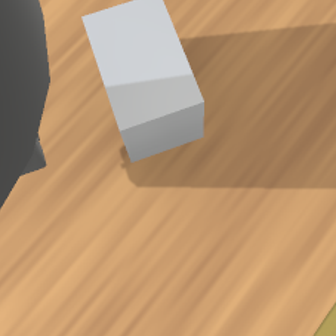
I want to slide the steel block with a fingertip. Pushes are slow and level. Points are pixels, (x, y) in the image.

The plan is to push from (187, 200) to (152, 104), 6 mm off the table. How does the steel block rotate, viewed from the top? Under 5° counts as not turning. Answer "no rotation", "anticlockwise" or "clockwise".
no rotation
